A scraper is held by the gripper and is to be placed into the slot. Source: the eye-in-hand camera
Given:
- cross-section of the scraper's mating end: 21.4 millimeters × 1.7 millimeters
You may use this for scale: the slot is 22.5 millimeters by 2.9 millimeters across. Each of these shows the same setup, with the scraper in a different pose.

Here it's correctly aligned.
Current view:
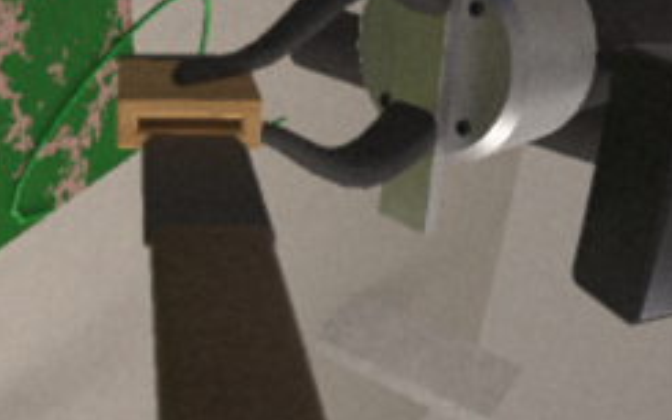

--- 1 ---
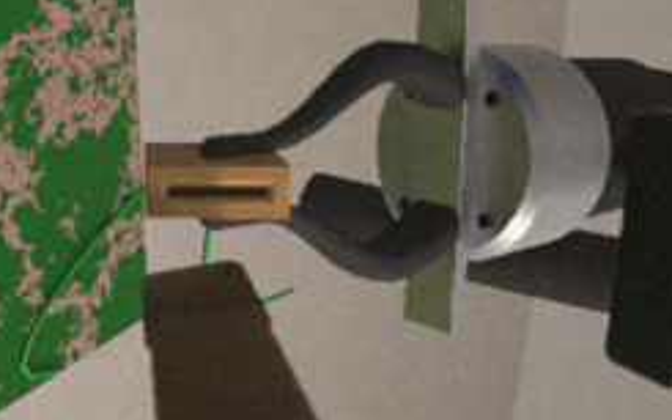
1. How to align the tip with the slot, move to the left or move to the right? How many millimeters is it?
6.3 mm right

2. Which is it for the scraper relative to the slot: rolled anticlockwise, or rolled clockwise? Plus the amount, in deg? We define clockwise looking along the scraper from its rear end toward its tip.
10° anticlockwise

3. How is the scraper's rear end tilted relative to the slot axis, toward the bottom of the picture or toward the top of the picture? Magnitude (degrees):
2° up
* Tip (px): [190, 268]
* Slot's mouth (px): [219, 192]
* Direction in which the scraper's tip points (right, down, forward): [-0.03, -0.08, 1.00]

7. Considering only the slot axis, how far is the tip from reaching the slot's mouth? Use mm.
Hard to tell from nearly end-on: roughly 0 to 19 mm. A side view would help.

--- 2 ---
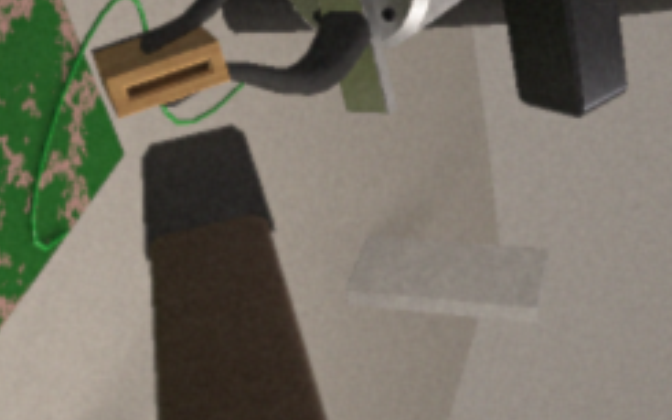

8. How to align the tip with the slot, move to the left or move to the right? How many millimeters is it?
4.5 mm right

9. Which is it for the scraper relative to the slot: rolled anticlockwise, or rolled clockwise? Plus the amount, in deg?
3° clockwise

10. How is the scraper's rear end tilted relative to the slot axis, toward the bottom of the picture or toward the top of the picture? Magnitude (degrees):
3° down
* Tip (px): [191, 135]
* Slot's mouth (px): [168, 79]
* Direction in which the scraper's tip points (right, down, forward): [-0.03, -0.34, 0.94]
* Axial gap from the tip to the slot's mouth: 52.2 mm

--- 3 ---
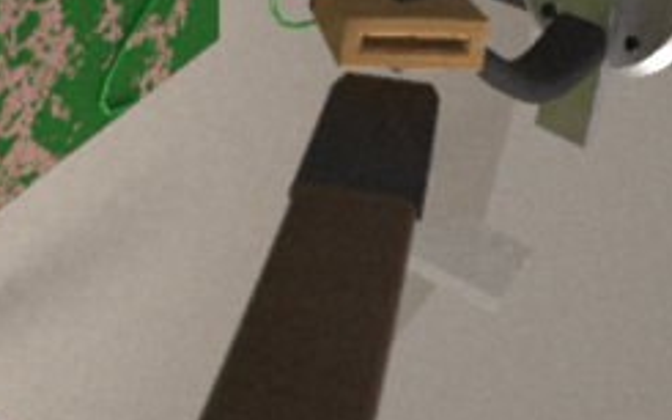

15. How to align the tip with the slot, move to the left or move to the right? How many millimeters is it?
6.0 mm right

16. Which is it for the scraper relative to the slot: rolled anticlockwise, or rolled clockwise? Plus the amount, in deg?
1° anticlockwise

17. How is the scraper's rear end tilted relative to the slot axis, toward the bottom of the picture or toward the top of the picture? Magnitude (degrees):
0°
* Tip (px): [389, 79]
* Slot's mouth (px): [415, 44]
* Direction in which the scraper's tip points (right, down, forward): [0.32, -0.44, 0.84]
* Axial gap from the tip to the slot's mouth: 5.0 mm

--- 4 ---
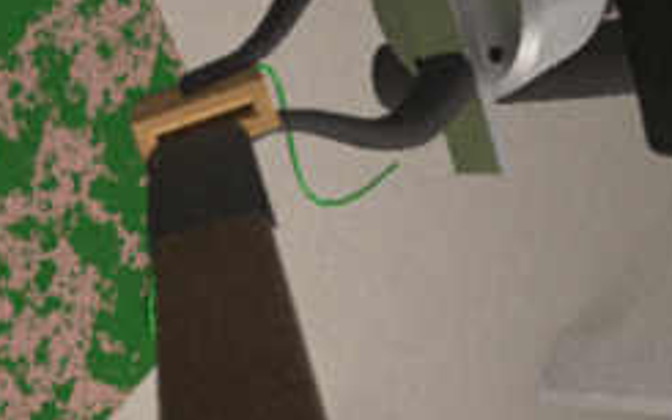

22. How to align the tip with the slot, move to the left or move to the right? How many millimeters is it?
2.1 mm right

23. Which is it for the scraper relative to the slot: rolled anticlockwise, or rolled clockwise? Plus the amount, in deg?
2° clockwise

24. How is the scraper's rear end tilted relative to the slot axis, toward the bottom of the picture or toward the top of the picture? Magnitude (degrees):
9° down
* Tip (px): [195, 134]
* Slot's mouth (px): [204, 124]
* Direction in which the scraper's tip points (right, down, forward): [-0.02, -0.34, 0.94]

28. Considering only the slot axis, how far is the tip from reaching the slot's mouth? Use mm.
Hard to tell from nearly end-on: roughly 6 to 28 mm. A side view would help.

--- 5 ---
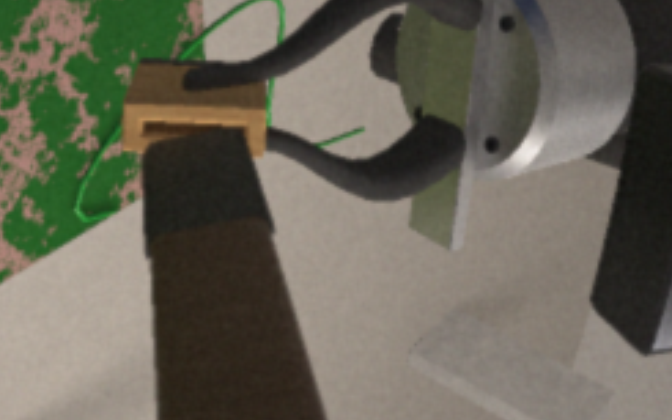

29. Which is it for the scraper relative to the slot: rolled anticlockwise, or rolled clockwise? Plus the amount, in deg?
12° anticlockwise
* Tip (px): [191, 135]
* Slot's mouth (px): [193, 130]
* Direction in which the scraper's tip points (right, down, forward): [-0.03, -0.34, 0.94]
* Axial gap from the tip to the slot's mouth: 9.3 mm

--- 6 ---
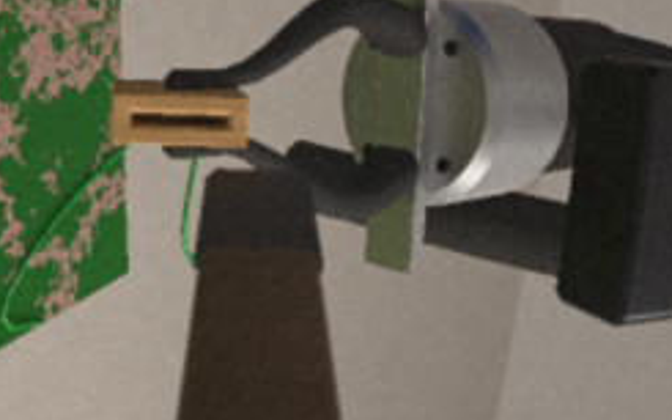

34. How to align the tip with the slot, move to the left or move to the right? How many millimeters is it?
15.3 mm left

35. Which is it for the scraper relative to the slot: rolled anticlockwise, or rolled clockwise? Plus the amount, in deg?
1° anticlockwise

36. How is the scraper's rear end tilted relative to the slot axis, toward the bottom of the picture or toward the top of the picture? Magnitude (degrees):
8° down
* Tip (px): [257, 171]
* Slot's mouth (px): [180, 120]
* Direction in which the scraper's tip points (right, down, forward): [0.09, -0.27, 0.96]

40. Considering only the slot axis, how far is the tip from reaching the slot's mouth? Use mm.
Hard to tell from nearly end-on: roughly 13 to 37 mm. A side view would help.

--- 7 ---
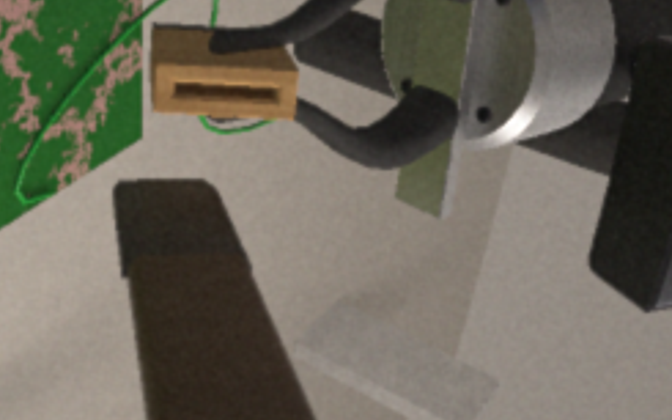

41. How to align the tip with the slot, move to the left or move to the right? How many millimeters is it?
17.0 mm right

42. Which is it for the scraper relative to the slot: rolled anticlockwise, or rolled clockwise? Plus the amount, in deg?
3° anticlockwise

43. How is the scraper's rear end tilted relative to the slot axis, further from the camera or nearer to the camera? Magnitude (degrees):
4° nearer
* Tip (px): [161, 180]
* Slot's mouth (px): [225, 91]
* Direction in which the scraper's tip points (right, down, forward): [-0.08, -0.25, 0.96]
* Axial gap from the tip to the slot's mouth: 10.6 mm
